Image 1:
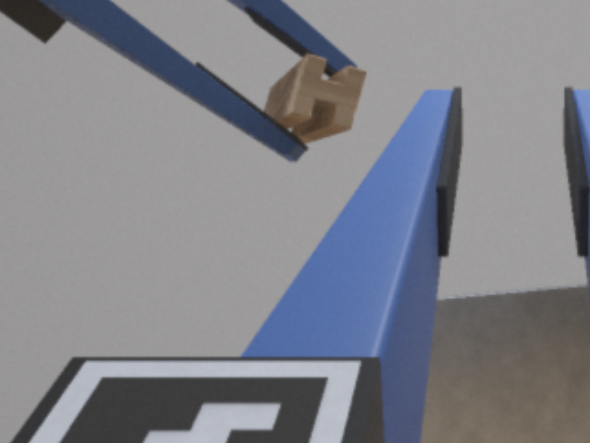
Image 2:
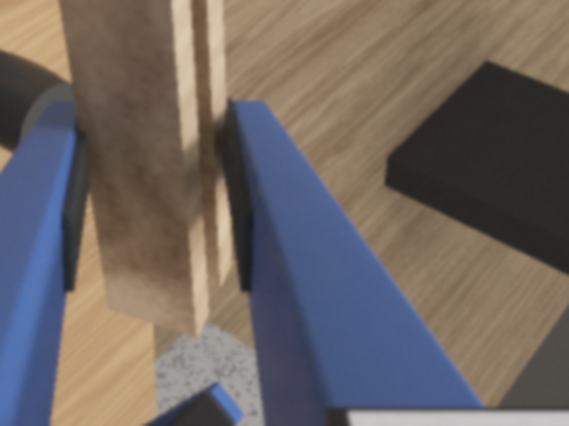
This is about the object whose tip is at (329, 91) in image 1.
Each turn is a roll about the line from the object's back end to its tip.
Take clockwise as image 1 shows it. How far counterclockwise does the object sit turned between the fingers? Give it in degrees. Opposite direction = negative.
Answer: +23.3
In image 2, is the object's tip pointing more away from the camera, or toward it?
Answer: Away
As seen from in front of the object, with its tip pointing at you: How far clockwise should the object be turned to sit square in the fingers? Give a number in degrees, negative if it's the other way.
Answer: +23.3
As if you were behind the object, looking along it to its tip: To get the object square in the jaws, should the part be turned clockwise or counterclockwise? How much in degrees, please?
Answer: Counterclockwise, 23.3°
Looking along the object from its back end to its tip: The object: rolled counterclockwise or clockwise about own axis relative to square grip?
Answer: Clockwise
